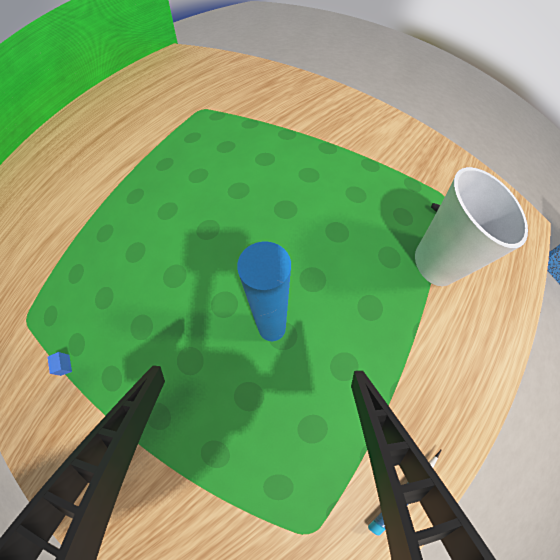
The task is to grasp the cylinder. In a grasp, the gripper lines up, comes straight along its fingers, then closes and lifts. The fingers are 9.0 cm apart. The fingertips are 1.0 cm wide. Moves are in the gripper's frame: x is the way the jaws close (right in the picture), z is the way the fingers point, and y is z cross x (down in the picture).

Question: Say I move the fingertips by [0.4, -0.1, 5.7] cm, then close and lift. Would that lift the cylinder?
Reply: Yes.

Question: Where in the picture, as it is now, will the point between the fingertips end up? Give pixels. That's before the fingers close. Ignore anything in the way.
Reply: [269, 316]

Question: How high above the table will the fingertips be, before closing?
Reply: 4.9 cm

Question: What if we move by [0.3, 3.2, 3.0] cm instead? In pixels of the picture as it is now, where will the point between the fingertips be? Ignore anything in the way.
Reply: [265, 384]

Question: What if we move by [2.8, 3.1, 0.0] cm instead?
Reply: [310, 422]
